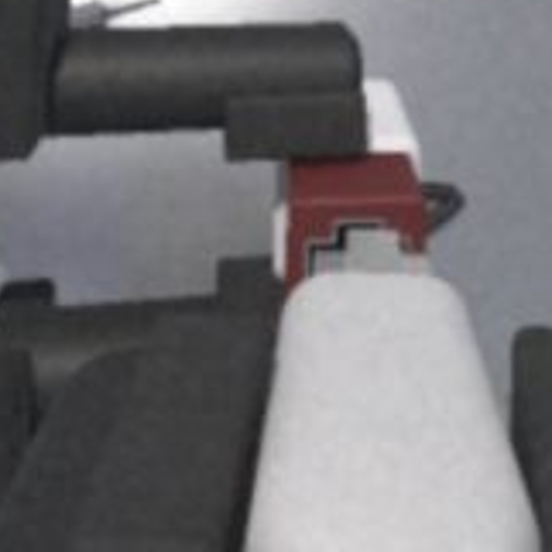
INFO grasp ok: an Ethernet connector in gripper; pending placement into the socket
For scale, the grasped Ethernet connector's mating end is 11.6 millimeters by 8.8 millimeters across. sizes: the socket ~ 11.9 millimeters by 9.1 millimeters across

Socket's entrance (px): (357, 271)
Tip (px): (369, 287)
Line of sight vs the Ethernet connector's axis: 19.2 degrees
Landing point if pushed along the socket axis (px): (355, 207)
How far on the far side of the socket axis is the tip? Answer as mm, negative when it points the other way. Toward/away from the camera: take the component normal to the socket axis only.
-7.4
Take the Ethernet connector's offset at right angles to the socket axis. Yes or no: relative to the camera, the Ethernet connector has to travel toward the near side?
No
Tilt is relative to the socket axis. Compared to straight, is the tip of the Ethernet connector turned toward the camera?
No
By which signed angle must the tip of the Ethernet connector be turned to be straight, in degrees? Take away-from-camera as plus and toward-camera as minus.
-7.9°
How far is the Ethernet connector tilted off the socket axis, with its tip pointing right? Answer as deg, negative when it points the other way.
2.2
